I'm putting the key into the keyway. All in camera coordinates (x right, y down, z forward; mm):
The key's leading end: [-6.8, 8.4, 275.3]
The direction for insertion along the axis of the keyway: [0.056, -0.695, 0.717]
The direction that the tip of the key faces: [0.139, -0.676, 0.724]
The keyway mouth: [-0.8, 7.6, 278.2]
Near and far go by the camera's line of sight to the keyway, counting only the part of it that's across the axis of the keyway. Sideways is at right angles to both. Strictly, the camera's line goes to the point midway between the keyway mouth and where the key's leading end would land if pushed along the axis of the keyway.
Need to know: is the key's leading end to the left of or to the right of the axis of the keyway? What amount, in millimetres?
Left, 6.0 mm
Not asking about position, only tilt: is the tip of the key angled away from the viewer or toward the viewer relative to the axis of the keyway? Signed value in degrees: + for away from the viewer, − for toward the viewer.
1
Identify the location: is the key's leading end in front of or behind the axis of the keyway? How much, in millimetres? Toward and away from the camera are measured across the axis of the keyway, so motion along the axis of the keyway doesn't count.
In front, 1.0 mm
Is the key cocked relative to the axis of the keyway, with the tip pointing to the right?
Yes
